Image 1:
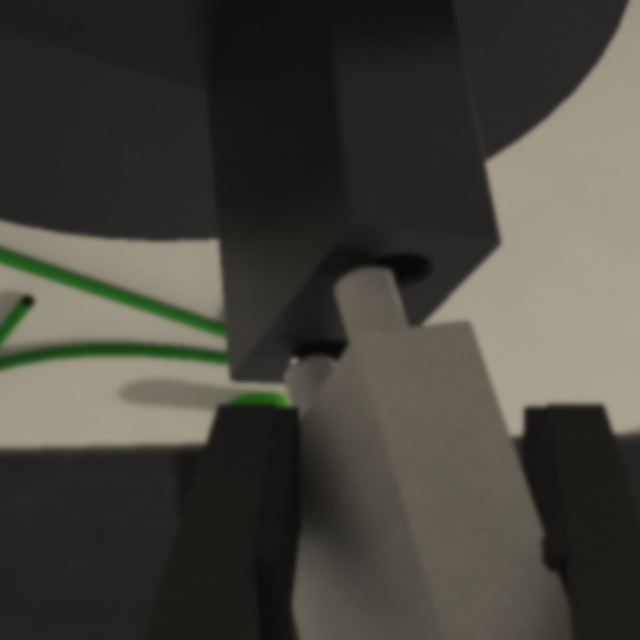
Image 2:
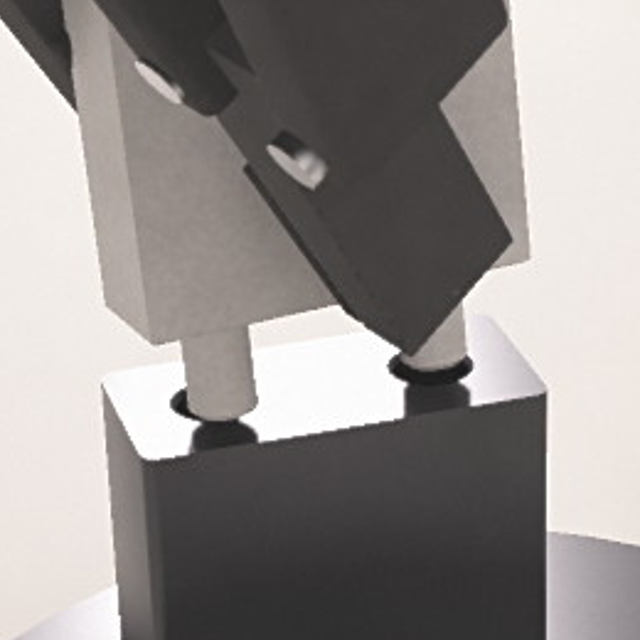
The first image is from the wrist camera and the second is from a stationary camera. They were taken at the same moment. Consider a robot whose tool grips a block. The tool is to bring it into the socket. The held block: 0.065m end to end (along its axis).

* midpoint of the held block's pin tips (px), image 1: x=333, y=323
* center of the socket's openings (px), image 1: x=357, y=315
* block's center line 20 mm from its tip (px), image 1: x=384, y=497
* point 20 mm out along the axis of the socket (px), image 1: x=380, y=489
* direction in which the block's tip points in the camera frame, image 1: [-0.29, -0.82, 0.49]
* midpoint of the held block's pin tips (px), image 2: x=330, y=385
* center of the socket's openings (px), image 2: x=323, y=383
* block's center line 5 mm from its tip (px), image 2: x=325, y=333
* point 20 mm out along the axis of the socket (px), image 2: x=316, y=183
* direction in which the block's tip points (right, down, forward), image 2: [0.08, 0.92, 0.39]
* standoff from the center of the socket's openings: 1 mm
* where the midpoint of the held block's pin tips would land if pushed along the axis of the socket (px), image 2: x=331, y=398
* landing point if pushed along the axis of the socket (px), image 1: x=332, y=312

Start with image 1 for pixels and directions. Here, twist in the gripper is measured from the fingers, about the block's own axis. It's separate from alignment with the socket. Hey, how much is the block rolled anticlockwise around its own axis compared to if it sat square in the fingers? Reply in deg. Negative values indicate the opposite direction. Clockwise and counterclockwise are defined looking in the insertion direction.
-20

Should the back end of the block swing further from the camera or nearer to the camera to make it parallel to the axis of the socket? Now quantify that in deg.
nearer, 2°

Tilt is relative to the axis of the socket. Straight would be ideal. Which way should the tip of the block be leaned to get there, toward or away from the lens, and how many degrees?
Away from the lens, 2°

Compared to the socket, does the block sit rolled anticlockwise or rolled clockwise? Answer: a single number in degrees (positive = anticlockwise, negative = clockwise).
6

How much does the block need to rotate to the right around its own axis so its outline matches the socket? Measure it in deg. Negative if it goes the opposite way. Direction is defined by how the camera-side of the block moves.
6

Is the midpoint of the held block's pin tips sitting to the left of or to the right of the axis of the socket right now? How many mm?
left, 3 mm

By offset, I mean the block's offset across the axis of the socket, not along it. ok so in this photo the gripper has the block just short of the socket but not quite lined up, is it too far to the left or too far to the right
too far to the left

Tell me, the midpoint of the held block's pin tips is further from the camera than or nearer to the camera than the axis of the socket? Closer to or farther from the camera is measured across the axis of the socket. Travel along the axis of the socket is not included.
nearer

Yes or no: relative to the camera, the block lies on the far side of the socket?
No

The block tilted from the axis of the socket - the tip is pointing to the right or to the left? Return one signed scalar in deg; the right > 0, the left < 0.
-8

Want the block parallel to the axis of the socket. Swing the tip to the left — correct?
no
